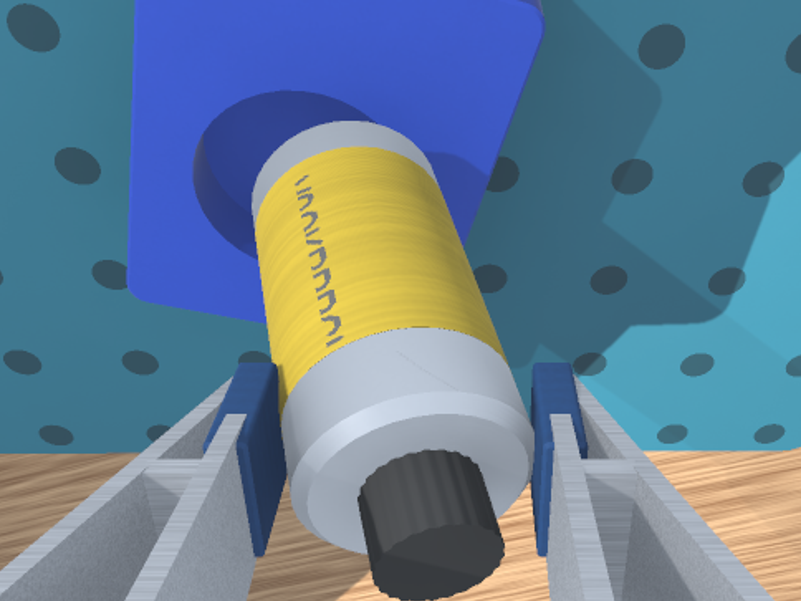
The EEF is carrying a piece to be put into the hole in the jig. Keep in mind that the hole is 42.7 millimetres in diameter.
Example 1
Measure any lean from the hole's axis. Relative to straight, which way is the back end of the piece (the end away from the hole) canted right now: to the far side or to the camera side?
Camera side
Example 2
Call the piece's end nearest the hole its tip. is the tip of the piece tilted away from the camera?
yes
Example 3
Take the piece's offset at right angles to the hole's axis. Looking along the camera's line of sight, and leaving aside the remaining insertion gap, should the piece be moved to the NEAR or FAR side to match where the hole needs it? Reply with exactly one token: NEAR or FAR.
FAR
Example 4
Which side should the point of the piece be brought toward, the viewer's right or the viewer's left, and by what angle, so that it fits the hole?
The viewer's right, 11°
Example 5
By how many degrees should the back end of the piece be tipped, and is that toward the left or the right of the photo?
11°, toward the left.
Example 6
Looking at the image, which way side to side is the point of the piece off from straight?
Left
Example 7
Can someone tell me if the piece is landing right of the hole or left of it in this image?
It's landing right of it.
